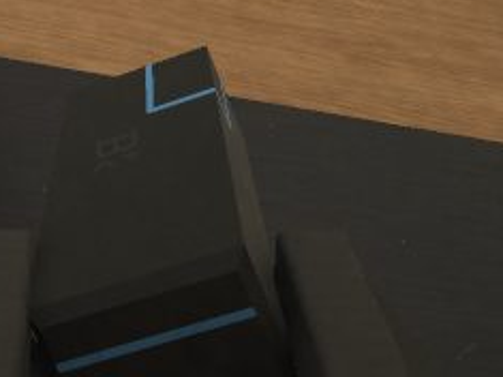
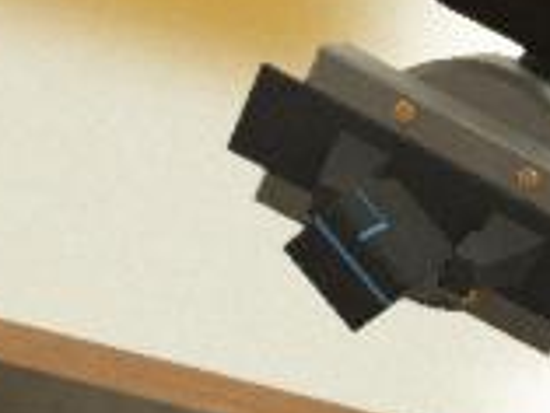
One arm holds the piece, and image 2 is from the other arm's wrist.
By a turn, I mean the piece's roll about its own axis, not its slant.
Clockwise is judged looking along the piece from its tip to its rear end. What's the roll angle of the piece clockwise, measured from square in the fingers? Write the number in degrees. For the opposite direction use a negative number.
22.0
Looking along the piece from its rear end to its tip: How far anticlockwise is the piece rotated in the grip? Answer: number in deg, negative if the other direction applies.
22.0
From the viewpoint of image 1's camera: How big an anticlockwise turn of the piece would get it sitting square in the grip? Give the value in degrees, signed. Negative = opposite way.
-22.0
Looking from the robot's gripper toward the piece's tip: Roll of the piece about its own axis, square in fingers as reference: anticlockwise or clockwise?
Anticlockwise
